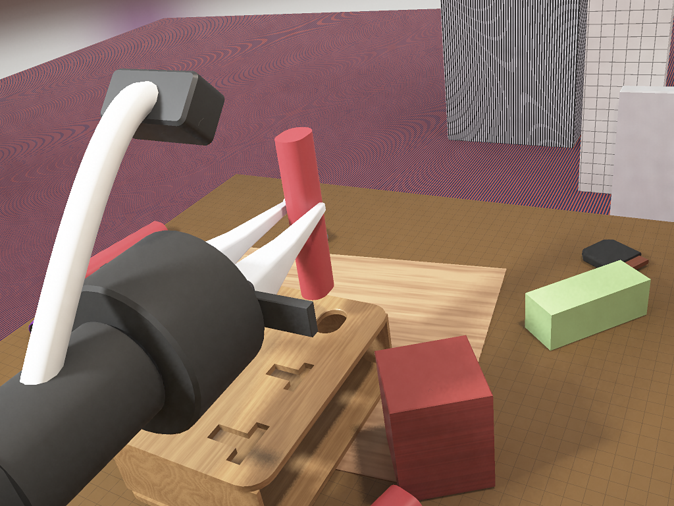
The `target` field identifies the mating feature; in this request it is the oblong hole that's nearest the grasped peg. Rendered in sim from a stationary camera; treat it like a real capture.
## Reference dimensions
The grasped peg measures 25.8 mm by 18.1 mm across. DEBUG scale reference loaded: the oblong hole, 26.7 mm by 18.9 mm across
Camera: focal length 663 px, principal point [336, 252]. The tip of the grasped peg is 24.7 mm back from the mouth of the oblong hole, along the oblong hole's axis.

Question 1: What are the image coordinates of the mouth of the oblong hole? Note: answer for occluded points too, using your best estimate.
[330, 320]
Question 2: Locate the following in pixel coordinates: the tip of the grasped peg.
[317, 289]
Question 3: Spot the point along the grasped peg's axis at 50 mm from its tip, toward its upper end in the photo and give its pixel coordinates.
[307, 222]
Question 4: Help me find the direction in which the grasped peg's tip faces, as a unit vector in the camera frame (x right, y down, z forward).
[0.12, 0.87, 0.48]
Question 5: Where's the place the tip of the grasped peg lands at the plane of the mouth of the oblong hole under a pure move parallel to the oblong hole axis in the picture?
[323, 319]
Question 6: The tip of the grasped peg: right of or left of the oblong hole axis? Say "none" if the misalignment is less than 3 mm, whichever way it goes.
Left
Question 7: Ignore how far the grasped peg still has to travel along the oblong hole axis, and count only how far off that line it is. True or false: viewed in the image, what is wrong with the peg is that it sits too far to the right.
False
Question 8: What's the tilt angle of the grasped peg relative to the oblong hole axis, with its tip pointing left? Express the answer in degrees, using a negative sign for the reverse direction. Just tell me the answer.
1.3
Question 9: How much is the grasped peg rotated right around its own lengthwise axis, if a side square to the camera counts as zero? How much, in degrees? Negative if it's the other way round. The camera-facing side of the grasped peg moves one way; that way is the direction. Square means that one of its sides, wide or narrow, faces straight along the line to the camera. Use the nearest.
-33.1
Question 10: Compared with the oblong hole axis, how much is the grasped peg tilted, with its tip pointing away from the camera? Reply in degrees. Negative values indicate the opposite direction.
-1.4
